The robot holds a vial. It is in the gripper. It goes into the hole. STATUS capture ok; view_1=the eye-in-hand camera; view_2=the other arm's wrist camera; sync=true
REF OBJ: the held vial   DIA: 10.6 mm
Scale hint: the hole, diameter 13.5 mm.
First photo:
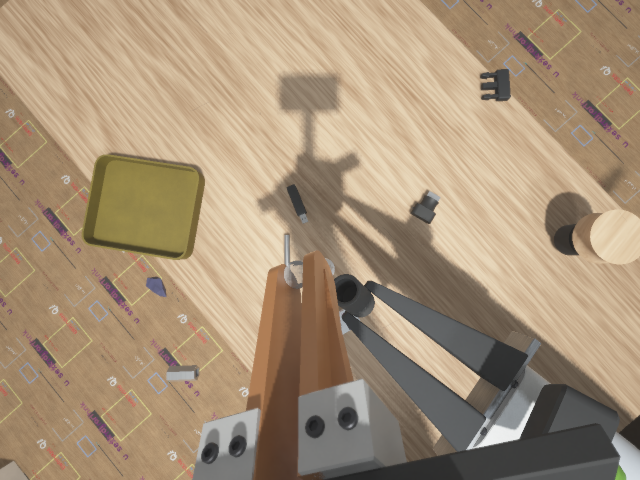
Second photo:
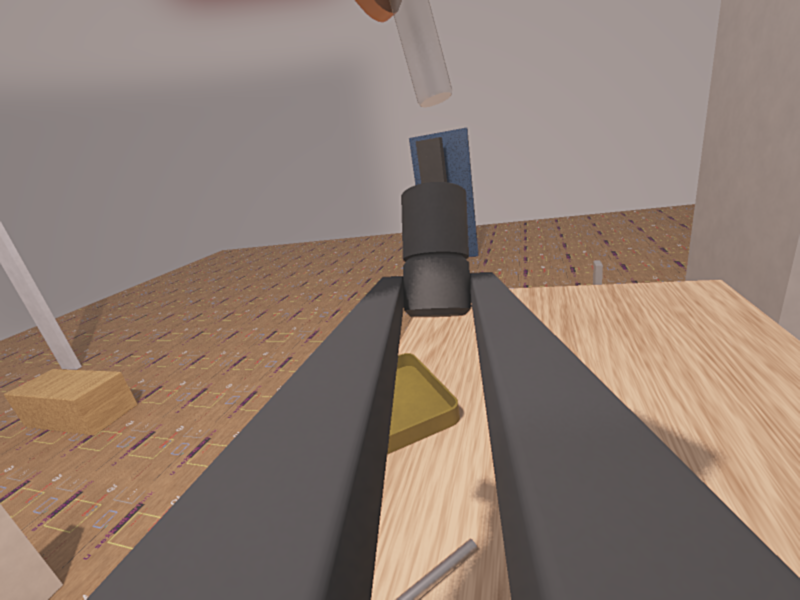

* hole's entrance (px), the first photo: (344, 289)
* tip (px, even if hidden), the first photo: (324, 268)
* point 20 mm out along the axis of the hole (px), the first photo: (332, 279)
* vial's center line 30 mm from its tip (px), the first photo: (304, 273)
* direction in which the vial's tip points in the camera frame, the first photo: [0.28, 0.02, 0.96]
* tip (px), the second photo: (435, 100)
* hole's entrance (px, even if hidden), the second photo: (433, 194)
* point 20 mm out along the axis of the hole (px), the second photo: (430, 126)
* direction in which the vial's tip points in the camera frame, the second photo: [0.29, 0.94, 0.17]
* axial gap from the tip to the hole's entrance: 29.4 mm
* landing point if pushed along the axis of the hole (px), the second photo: (439, 196)
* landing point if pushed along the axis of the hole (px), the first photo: (343, 285)
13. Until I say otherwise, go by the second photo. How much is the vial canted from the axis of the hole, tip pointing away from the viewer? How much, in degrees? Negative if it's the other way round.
17
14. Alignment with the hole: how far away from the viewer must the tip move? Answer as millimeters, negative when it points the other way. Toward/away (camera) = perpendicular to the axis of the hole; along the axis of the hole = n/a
-2.2
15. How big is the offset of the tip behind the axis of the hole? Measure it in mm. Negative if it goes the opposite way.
2.2
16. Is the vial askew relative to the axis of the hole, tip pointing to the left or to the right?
right
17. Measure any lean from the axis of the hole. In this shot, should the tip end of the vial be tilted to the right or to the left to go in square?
It should be tilted to the left.
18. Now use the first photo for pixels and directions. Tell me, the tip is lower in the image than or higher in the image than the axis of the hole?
higher
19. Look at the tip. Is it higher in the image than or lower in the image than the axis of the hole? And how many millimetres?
higher, 2.8 mm
